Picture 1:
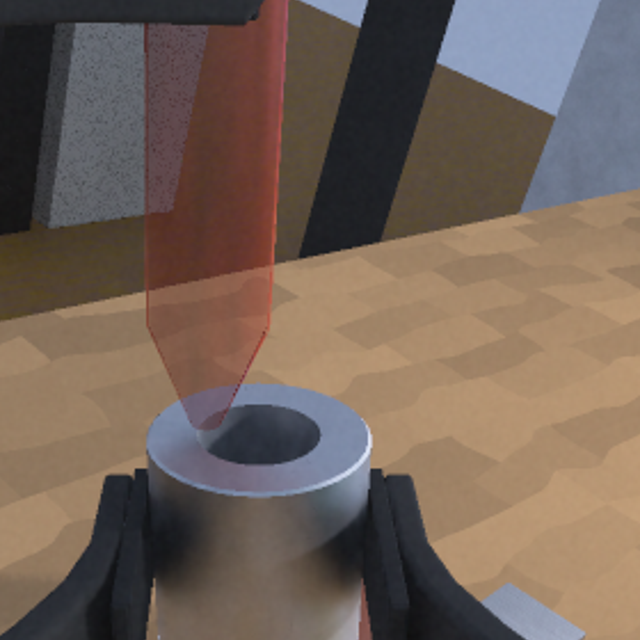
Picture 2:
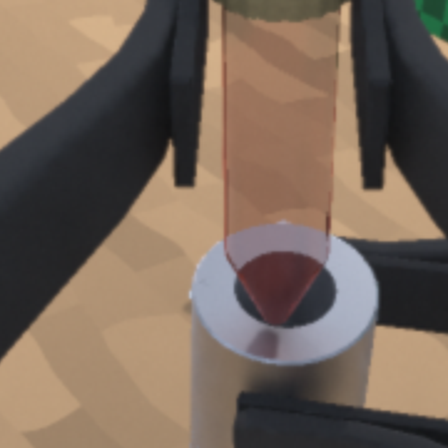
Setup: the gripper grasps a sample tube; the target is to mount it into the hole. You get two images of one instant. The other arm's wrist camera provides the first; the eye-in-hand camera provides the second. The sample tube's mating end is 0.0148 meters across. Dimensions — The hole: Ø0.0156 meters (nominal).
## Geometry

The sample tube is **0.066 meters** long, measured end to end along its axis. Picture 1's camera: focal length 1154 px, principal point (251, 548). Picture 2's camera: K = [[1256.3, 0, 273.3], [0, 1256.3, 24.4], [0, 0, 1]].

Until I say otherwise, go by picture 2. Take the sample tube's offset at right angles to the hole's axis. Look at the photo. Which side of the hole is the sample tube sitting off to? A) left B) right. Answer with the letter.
A

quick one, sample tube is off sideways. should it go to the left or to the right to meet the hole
to the right

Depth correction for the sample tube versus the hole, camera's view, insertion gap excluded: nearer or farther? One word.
farther

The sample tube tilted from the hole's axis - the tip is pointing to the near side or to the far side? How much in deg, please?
3 degrees to the near side

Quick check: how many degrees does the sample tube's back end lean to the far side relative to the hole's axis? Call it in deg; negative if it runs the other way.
3

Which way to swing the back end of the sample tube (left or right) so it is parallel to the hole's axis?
Right

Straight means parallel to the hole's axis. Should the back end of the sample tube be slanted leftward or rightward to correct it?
It should be slanted rightward.
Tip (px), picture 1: (205, 423)
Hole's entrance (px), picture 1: (258, 433)
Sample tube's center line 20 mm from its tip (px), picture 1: (209, 268)
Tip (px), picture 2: (275, 315)
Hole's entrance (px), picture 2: (285, 288)
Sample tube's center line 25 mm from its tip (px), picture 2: (278, 182)
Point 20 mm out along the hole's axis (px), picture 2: (292, 190)
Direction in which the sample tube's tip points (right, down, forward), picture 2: [-0.01, 0.84, 0.54]
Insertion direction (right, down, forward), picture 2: [-0.05, 0.82, 0.58]
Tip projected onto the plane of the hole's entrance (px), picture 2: (275, 321)
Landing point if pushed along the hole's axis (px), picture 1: (205, 432)
